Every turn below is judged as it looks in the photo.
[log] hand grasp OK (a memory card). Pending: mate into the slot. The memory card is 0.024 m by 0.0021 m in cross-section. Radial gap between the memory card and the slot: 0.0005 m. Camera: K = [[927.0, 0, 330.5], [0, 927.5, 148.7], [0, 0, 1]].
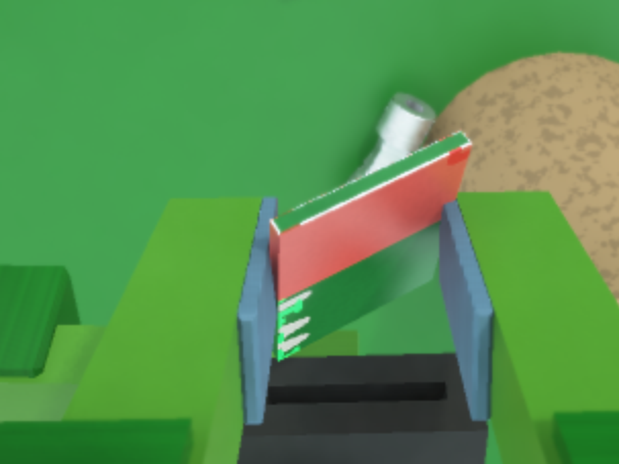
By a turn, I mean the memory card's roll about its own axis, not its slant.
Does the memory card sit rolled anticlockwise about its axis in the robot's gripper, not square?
yes
